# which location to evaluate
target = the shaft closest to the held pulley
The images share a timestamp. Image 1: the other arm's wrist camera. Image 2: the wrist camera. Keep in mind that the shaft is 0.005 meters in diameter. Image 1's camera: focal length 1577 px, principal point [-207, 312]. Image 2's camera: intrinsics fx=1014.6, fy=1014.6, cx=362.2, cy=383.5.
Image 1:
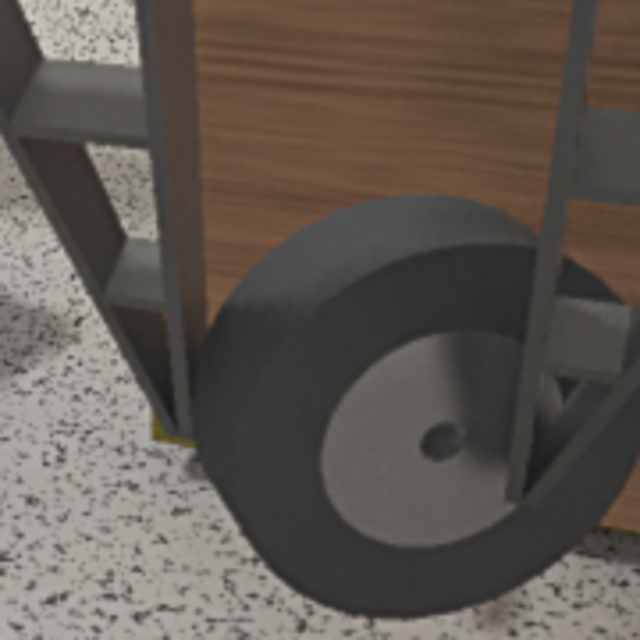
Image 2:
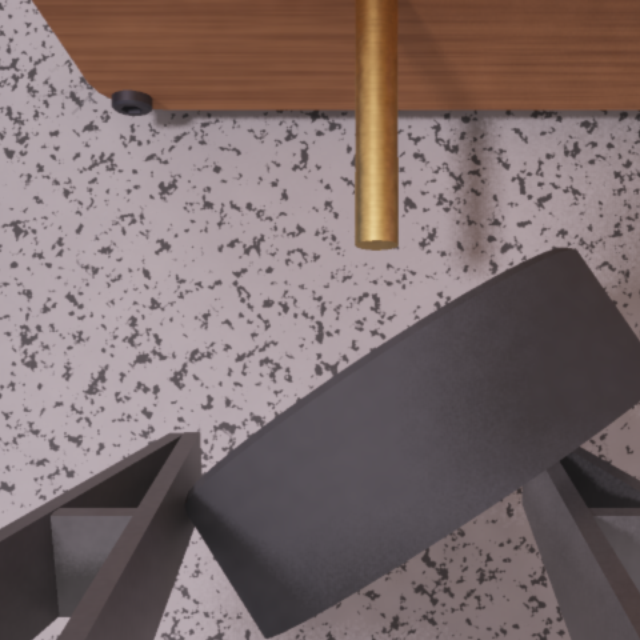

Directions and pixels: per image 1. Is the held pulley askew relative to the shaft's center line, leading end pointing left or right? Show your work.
Leading end at [382, 378]
10 mm back along its center line: [417, 415]
If it were straight, that would be at [367, 413]
The difference has a component of 46.6 px right
At about 8.78 px/mm, that's 46.6 / 8.78 = 5.3 mm
Its tail end leans asin(5.3 / 10) = 32° that way, so its leading end points left
So: Left

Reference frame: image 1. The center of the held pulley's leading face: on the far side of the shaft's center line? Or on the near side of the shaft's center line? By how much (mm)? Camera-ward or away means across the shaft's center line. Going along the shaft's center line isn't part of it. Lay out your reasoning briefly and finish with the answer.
Image 1: leading end at [382, 378], shaft at [399, 347]
Image 2: leading end at [378, 377], shaft at [376, 245]
Let g be the gap along the axis, d the offset away from image 1's camera, and s the offset to the right in image 1
s ≈ -0.5 mm
In image 1 it looks 4.4 mm out along the axis: 0.45 g + 0.89 d = 4.4
In image 2 it looks 14.4 mm out along the axis: 0.97 g + 0.23 d + 0.05 s = 14.4
Solving: g = 15.6 mm, d = -2.9 mm
So: 2.9 mm to the near side

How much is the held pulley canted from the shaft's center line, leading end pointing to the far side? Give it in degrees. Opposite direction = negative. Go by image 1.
9
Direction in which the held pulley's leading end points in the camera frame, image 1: [-0.09, -0.41, 0.91]
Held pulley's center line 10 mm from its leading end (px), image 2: [428, 453]
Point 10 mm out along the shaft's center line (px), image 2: [376, 331]
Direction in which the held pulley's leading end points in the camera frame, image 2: [-0.55, -0.83, 0.10]
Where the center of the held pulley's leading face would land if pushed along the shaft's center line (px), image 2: [378, 239]
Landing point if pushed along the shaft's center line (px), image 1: [402, 328]

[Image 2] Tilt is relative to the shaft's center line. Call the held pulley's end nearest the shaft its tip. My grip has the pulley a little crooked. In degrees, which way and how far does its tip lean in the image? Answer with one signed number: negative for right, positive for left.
33°

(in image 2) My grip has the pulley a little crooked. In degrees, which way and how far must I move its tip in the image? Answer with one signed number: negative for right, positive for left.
-33°
